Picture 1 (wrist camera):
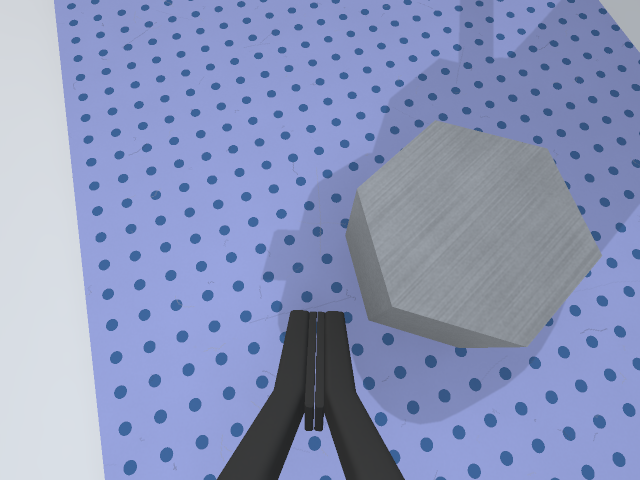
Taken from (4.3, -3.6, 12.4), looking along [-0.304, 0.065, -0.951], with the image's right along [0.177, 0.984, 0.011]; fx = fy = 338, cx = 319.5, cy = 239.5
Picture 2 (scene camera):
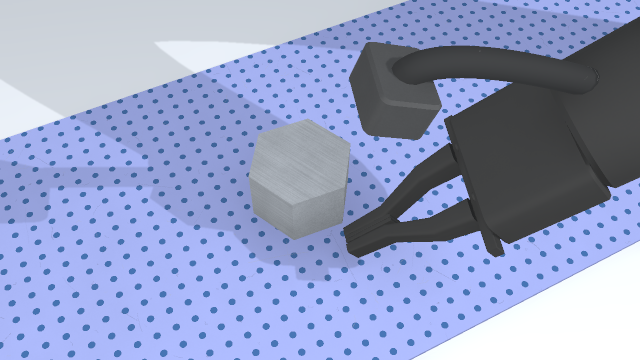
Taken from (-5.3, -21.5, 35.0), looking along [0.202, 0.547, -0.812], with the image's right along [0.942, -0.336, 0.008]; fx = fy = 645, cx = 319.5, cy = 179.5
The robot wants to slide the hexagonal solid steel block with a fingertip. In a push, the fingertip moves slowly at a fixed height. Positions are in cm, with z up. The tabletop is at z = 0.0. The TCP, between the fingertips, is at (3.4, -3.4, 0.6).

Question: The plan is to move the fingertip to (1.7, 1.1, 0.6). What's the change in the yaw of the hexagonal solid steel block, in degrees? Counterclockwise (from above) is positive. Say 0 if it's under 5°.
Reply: 0

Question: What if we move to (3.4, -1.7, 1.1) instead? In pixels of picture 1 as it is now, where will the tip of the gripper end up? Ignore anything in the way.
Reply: (366, 313)
